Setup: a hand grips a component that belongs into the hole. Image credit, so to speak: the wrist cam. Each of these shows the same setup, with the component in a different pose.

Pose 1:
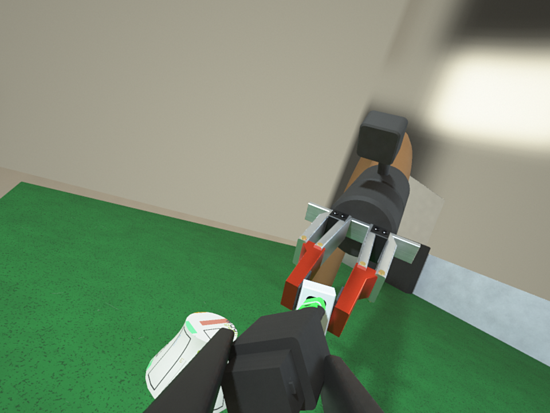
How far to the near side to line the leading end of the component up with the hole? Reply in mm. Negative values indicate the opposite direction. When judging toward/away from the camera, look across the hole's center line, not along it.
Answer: -2
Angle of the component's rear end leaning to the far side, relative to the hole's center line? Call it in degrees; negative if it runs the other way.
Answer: 0.0
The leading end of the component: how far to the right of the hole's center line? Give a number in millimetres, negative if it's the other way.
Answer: 0
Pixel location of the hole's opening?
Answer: [315, 304]
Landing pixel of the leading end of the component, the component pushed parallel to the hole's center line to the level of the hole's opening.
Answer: [315, 302]
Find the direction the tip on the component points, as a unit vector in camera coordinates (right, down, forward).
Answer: [0.37, 0.00, 0.93]

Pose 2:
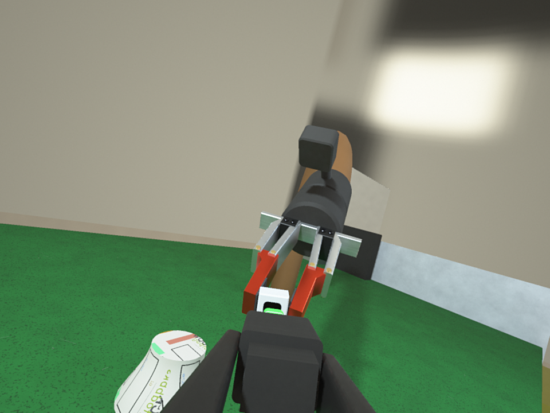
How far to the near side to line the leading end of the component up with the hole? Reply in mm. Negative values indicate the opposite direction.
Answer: -3
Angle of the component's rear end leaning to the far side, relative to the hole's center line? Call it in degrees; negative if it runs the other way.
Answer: -8.0
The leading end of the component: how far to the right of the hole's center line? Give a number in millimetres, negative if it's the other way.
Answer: 1
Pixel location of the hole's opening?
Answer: [272, 308]
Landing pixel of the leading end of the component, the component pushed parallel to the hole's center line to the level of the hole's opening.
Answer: [273, 304]
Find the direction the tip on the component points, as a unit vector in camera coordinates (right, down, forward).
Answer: [-0.03, 0.14, 0.99]
